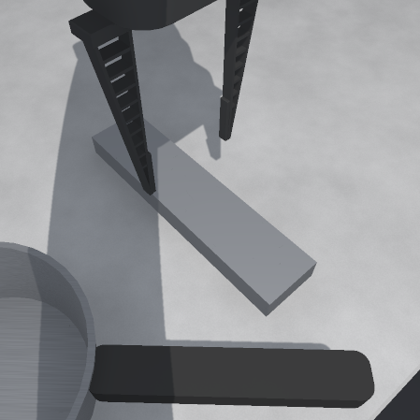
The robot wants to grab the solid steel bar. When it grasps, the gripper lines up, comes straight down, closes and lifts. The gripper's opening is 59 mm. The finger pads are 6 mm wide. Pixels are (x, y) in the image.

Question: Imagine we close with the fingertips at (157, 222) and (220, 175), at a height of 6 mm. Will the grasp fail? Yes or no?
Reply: No
